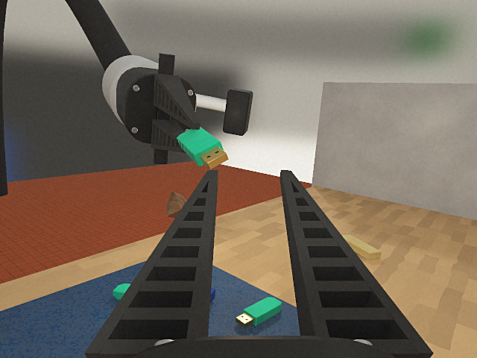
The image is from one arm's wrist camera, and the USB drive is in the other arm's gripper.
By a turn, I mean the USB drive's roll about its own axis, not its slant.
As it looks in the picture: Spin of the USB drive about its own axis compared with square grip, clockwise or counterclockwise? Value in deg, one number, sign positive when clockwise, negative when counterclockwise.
-29
